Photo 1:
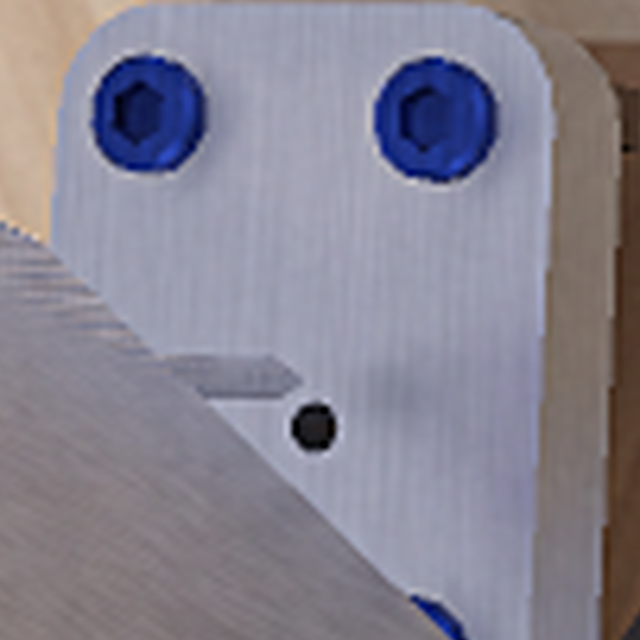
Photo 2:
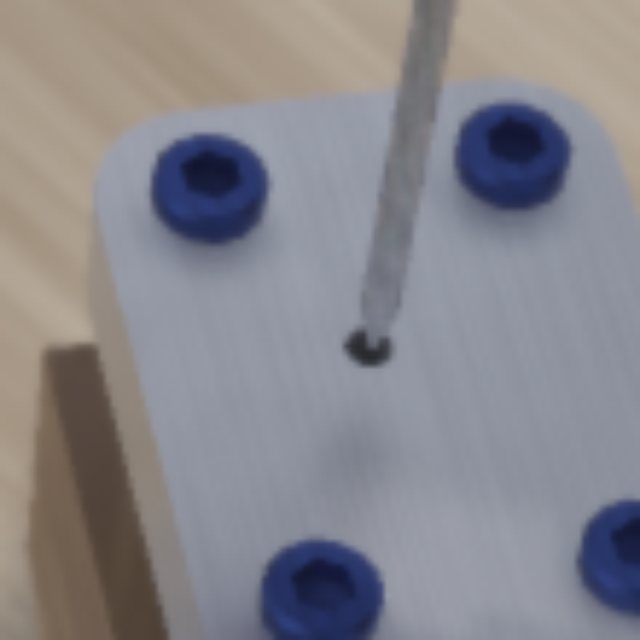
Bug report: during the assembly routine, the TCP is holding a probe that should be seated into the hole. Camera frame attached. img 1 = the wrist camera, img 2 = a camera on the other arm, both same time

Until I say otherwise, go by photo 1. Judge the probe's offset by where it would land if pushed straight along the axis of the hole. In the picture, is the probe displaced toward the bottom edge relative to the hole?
No
